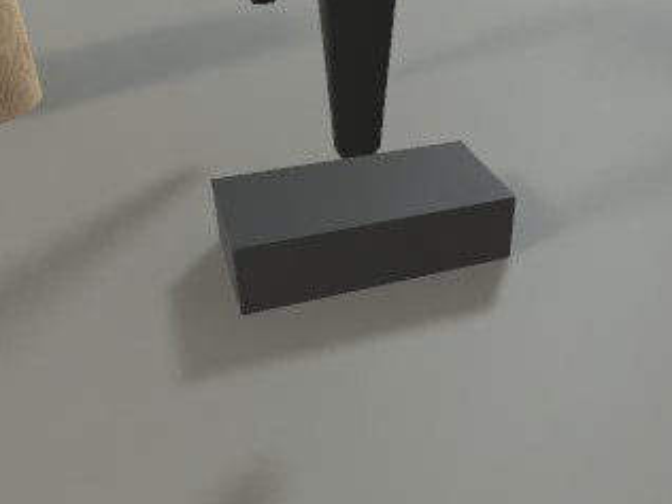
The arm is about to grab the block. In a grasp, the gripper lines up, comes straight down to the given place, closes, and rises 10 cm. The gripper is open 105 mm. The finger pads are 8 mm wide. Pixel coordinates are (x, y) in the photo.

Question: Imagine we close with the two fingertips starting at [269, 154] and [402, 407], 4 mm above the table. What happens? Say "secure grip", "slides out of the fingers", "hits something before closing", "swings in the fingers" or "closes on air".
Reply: secure grip
